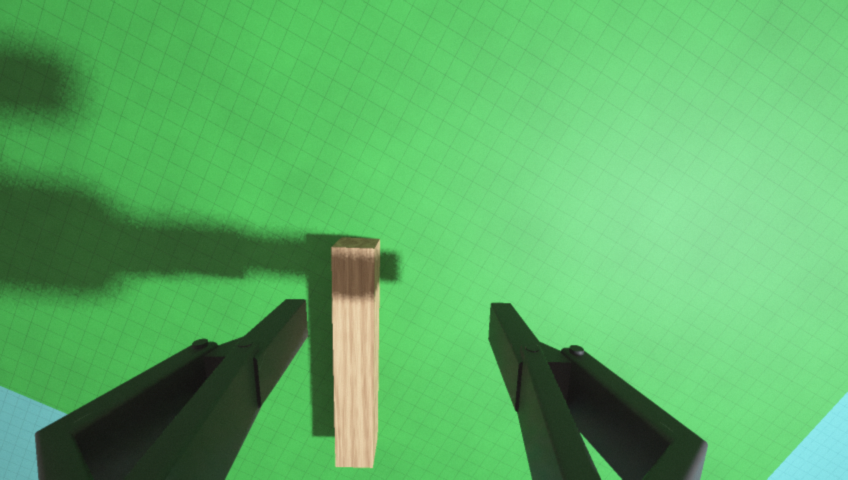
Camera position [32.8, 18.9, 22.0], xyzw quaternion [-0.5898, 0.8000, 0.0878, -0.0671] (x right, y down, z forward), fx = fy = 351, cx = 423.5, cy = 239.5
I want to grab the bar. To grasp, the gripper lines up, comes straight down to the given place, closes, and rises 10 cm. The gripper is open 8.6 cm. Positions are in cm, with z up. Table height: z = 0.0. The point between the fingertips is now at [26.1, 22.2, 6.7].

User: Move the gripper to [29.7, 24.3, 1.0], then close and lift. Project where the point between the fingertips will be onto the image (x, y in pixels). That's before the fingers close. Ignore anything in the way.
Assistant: [352, 237]

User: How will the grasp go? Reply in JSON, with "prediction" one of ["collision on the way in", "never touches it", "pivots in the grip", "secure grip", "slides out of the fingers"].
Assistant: {"prediction": "secure grip"}
